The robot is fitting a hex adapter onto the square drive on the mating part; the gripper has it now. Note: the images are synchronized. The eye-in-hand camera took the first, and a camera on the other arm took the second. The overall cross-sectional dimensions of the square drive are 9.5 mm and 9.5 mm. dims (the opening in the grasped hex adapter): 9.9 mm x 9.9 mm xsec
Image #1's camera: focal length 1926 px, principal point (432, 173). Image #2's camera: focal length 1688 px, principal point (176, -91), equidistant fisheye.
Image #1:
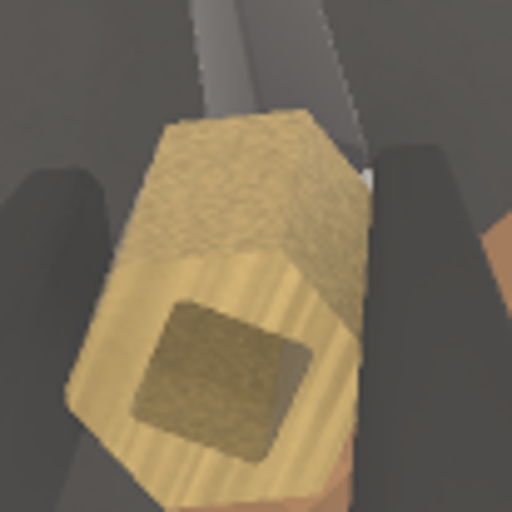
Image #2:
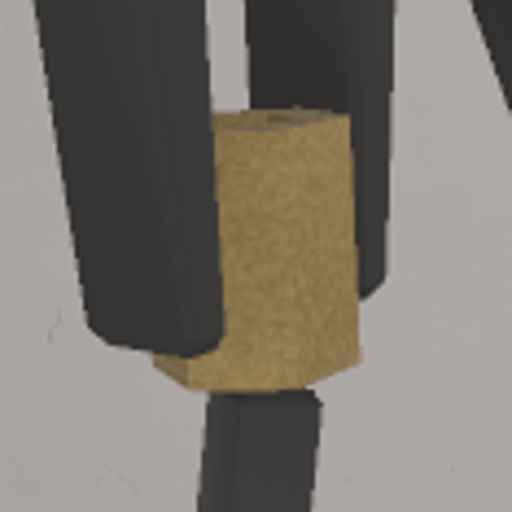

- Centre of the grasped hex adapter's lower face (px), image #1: (254, 224)
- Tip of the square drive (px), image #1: (296, 191)
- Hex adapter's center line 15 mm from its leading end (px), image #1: (236, 310)
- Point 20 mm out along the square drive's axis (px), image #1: (324, 313)
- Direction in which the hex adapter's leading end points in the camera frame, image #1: [0.00, -0.39, 0.92]
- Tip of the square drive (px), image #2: (266, 382)
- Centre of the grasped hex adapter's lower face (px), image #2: (255, 367)
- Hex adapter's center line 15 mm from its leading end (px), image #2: (248, 224)
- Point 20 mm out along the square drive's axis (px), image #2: (284, 194)
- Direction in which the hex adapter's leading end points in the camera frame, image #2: [0.06, 1.00, -0.01]
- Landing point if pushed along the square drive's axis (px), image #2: (253, 387)
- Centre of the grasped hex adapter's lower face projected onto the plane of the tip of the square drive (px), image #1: (252, 212)
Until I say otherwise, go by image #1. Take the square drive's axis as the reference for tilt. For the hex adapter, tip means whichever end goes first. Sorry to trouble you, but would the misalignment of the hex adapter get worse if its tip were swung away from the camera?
Yes
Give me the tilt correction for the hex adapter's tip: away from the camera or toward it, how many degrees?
Toward the camera, 4°
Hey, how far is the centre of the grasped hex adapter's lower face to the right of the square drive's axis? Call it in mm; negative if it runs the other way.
-3.8
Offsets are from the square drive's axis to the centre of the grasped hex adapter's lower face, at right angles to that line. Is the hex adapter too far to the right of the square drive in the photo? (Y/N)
N
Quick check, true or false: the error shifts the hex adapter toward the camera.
False
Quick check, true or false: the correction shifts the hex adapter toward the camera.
True
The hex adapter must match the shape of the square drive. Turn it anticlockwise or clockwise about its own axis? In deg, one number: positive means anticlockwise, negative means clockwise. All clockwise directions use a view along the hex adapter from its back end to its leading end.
1
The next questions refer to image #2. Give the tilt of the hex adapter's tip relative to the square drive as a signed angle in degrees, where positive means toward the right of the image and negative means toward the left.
+8°
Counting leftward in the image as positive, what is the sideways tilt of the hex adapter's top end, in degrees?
8°
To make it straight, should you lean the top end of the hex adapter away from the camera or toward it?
away
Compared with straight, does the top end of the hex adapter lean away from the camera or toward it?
toward
